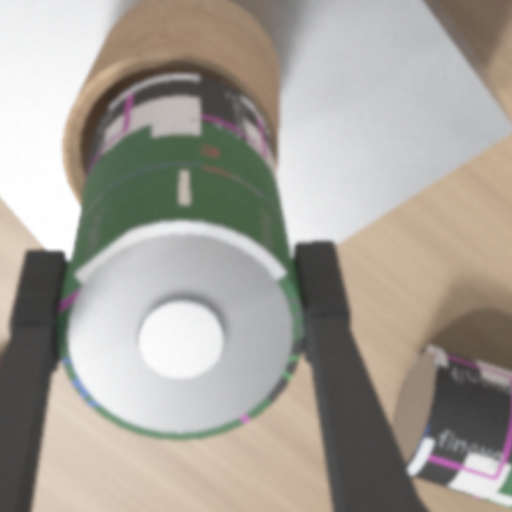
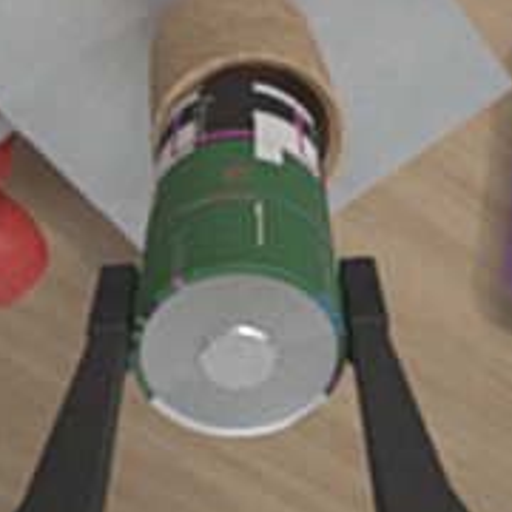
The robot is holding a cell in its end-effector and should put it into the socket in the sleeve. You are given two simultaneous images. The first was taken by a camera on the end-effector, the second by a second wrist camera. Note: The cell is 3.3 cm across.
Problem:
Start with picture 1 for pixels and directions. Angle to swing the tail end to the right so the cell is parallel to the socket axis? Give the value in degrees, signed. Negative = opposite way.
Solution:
-4.7
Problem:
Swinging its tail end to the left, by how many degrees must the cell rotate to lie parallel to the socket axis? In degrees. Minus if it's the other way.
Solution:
4.7
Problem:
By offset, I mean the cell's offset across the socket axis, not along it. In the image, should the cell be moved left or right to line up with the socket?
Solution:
Left
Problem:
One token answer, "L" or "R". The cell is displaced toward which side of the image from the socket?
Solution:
R
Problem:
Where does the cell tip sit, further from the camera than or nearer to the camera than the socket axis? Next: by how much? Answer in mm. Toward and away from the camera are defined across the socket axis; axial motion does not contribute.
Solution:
1 mm nearer
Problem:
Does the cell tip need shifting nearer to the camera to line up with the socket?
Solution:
no
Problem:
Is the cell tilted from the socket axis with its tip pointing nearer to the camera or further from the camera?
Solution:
further
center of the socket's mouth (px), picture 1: [169, 156]
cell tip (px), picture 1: [181, 159]
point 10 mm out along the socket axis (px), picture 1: [163, 179]
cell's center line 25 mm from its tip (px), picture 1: [181, 219]
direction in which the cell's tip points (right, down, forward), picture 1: [-0.04, -0.29, 0.96]
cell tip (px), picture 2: [239, 154]
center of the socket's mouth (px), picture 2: [250, 143]
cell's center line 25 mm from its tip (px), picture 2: [239, 223]
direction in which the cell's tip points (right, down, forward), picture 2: [-0.04, -0.44, 0.90]
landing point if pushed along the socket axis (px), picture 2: [237, 147]
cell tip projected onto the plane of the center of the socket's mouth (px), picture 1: [183, 153]
